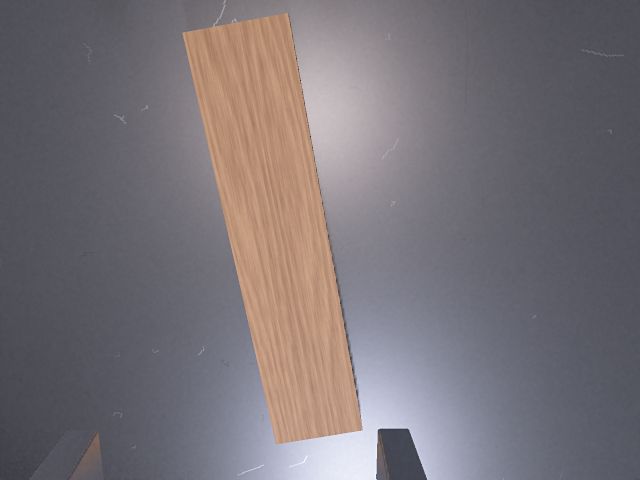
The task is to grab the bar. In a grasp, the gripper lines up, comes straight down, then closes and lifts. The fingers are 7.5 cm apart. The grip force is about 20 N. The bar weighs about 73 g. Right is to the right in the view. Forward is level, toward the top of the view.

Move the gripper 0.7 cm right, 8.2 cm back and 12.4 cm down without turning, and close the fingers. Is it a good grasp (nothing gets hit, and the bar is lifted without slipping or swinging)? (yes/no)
no

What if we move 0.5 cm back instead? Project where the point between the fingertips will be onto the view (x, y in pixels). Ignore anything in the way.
[240, 472]

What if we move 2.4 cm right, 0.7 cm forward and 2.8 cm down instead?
[324, 379]
